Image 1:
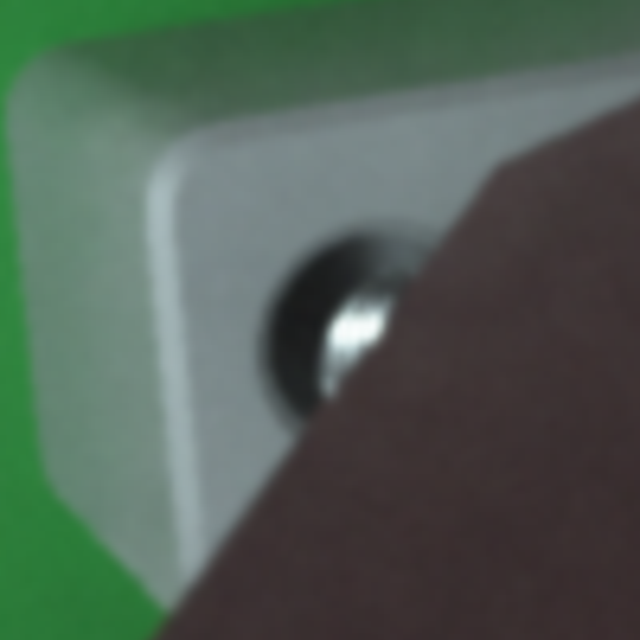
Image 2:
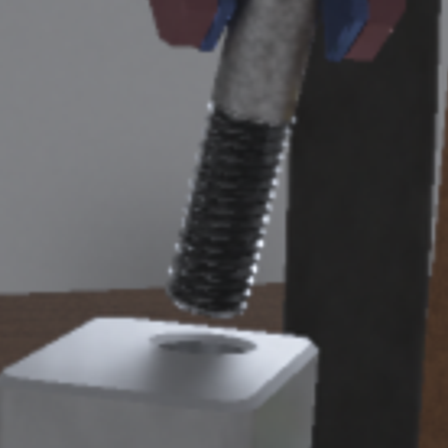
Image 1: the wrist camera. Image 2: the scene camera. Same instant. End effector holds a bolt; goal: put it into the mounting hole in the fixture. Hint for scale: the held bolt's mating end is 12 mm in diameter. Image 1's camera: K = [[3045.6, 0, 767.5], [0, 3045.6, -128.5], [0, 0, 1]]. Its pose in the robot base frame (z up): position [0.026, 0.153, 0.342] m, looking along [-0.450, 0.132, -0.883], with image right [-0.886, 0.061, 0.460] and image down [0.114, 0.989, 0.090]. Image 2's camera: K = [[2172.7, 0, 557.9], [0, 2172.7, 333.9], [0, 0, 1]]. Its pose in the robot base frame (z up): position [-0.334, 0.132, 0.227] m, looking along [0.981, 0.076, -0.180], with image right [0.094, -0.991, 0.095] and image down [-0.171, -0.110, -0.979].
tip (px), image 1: [406, 365]
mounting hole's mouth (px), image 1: [375, 340]
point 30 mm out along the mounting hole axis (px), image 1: [568, 465]
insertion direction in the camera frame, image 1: [-0.46, -0.09, 0.88]
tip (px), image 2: [205, 301]
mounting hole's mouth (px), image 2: [203, 343]
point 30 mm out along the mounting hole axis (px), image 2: [217, 134]
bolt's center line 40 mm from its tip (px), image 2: [269, 36]
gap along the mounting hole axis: 6.0 mm
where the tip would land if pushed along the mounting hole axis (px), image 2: [202, 342]
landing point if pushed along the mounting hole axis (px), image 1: [371, 343]
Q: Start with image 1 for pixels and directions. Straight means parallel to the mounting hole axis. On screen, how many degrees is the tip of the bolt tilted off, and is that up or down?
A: 12°, down
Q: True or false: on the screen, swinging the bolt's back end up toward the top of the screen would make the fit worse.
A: True
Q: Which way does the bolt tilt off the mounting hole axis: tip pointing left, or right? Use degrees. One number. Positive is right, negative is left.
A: -8
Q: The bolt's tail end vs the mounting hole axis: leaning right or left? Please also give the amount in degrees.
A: right, 8°
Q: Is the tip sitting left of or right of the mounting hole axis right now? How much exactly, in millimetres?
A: left, 0.2 mm
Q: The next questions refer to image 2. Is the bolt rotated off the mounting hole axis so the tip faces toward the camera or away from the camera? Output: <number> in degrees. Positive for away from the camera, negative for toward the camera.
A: +11
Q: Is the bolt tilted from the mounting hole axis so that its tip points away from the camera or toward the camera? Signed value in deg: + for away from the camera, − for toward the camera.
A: +11
